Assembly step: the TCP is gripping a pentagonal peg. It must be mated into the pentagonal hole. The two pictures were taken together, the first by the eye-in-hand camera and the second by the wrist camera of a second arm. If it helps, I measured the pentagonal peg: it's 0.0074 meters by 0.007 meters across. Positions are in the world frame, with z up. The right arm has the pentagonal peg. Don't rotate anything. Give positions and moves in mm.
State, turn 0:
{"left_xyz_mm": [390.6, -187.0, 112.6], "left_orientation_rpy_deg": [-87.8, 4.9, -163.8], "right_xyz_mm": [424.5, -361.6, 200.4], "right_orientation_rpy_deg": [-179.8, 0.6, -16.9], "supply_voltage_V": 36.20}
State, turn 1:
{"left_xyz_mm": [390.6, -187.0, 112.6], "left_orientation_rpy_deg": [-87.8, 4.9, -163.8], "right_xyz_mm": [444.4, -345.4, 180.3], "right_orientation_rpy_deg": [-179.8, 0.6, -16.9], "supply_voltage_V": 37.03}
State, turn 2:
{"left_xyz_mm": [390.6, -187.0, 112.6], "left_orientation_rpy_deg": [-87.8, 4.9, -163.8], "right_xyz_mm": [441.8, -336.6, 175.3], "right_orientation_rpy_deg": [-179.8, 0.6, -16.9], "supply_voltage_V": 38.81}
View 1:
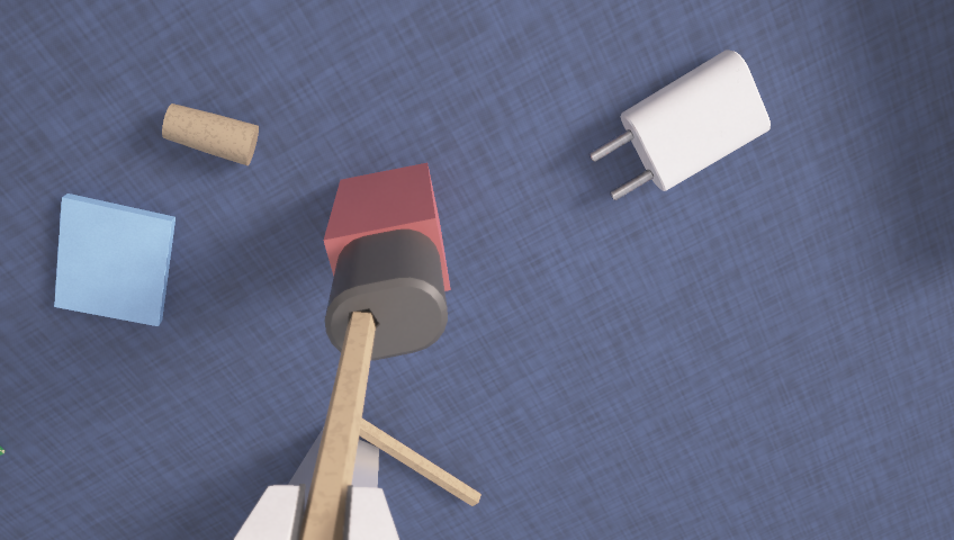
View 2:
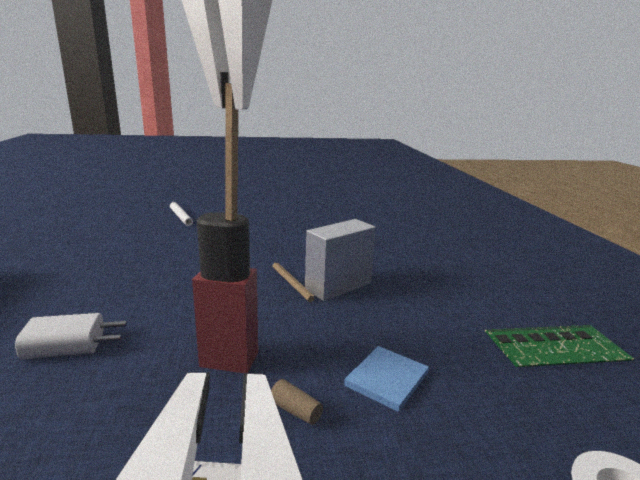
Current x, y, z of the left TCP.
[390.6, -187.0, 112.6]
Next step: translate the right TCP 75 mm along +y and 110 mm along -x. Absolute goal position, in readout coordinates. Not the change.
[331.8, -261.6, 175.3]
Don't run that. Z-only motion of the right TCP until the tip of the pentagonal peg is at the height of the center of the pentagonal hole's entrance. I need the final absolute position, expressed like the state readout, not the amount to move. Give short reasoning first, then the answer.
Now at [441.8, -336.6, 175.3]
Move by [0.0, 0.0, -0.3]
x: 441.8 + 0.0 = 441.8
y: -336.6 + 0.0 = -336.6
z: 175.3 - 0.3 = 175.0
=> [441.8, -336.6, 175.0]
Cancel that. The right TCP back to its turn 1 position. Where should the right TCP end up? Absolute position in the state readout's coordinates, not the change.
[444.4, -345.4, 180.3]
